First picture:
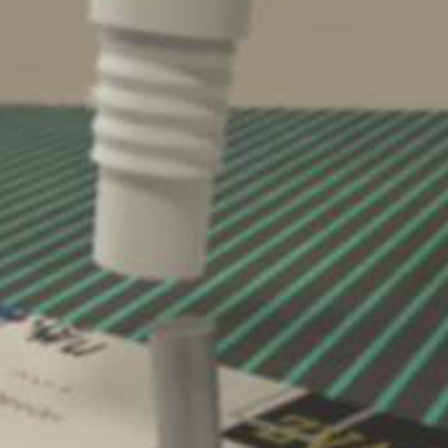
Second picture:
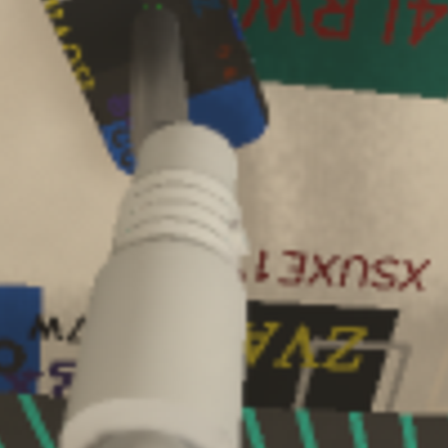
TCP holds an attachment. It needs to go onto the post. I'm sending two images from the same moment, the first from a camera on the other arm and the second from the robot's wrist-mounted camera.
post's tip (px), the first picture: (181, 326)
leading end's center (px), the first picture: (148, 265)
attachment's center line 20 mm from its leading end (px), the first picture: (159, 140)
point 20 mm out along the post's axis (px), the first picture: (172, 207)
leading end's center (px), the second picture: (187, 164)
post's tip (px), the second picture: (162, 148)
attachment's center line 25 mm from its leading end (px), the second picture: (175, 251)
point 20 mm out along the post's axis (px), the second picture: (164, 200)
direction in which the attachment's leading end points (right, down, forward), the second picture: [0.12, -0.63, 0.77]
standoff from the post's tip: 10.4 mm
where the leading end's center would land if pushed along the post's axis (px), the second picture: (184, 138)
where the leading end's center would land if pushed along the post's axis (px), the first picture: (154, 325)
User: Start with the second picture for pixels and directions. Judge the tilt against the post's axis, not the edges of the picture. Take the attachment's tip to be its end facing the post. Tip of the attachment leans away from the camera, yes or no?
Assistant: No
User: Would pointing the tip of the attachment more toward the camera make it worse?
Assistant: Yes
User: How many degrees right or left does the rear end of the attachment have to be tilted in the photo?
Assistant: 7.2° right.
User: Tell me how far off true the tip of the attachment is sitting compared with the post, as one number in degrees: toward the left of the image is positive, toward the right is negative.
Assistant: -7.2°
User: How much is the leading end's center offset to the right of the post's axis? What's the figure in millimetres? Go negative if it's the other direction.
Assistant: 4.5
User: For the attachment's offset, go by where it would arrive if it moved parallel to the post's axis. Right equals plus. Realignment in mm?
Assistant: -4.5 mm
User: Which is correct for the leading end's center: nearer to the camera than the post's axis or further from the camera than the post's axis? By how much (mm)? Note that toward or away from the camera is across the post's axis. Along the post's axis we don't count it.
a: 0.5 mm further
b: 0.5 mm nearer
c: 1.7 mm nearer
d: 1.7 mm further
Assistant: c
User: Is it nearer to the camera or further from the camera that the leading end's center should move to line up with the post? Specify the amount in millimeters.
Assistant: 1.7 mm further
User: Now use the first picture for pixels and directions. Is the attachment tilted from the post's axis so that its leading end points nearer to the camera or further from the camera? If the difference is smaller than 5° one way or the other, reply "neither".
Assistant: neither
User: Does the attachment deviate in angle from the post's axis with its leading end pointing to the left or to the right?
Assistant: left
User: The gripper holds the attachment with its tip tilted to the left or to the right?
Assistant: The tip is tilted to the left.
